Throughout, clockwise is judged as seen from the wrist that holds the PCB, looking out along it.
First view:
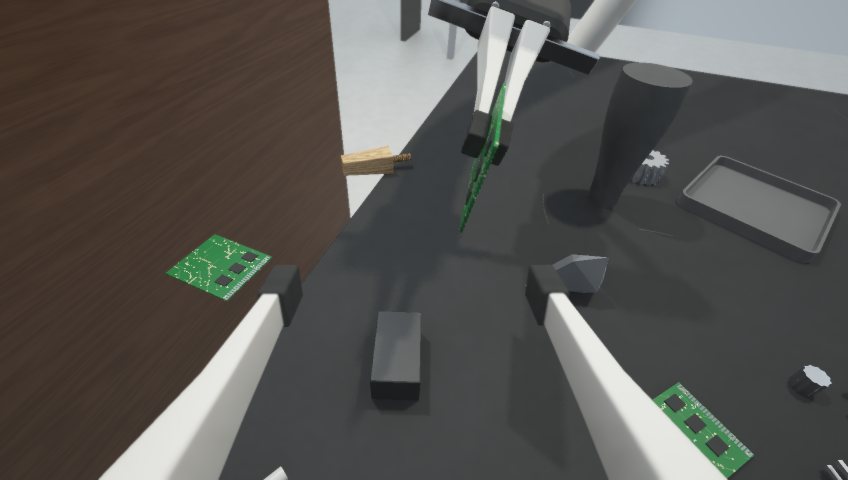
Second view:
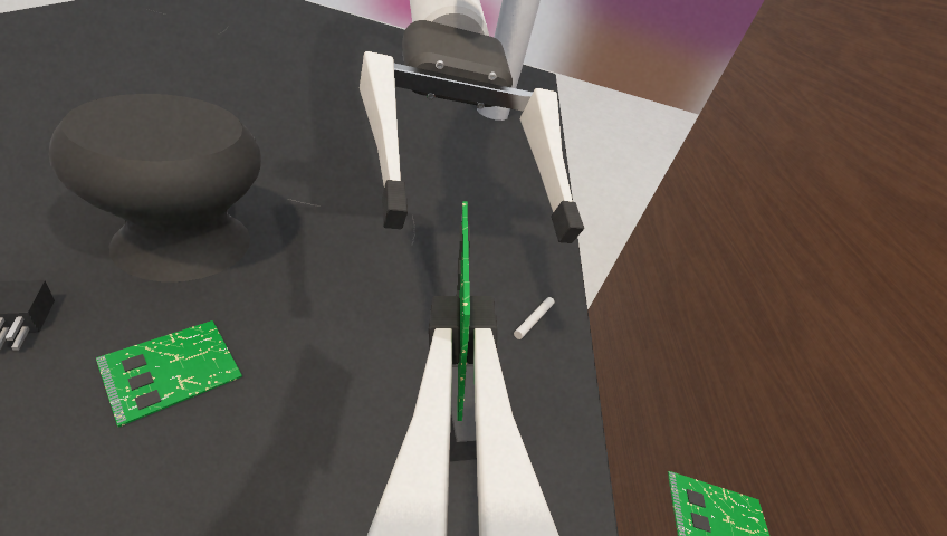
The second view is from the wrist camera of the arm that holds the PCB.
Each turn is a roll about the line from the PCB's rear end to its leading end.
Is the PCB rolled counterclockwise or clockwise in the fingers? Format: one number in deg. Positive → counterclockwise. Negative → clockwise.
-2
